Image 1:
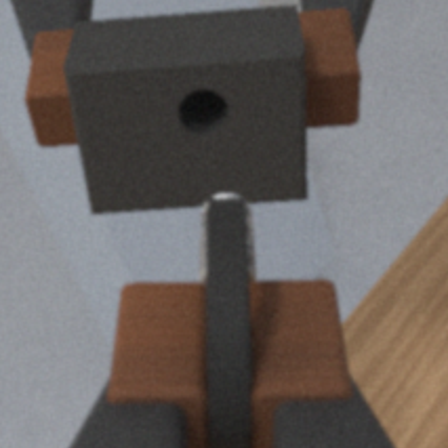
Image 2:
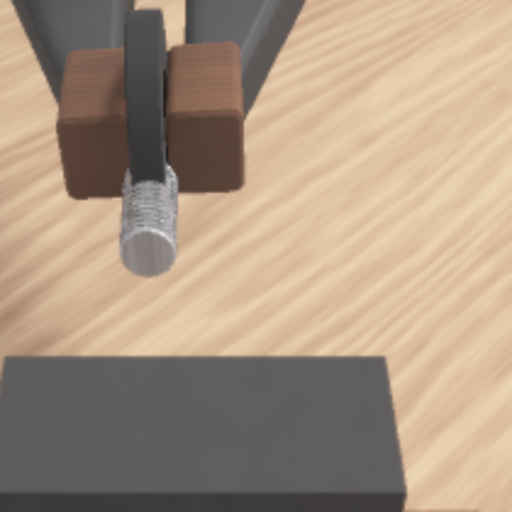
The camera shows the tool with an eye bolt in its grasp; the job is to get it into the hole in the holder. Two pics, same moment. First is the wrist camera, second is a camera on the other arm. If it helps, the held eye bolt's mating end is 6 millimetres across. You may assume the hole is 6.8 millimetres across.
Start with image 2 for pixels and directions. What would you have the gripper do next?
Move the eye bolt 3 mm right and 1 mm closer to the camera. Then slide it straight in.
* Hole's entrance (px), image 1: [203, 113]
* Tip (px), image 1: [226, 214]
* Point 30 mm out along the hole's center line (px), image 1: [201, 240]
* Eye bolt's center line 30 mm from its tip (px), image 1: [229, 396]
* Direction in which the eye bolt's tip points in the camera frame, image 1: [0.00, -0.64, 0.77]
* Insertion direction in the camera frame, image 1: [0.00, -0.64, 0.77]
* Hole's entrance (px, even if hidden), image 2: [172, 417]
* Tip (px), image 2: [147, 254]
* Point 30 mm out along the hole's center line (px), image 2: [175, 217]
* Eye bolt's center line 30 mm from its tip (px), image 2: [154, 102]
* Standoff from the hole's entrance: 24 mm
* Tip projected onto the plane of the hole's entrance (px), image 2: [140, 421]
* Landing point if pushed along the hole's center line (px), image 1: [225, 115]
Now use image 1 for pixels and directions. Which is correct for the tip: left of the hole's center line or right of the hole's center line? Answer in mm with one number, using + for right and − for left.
+3
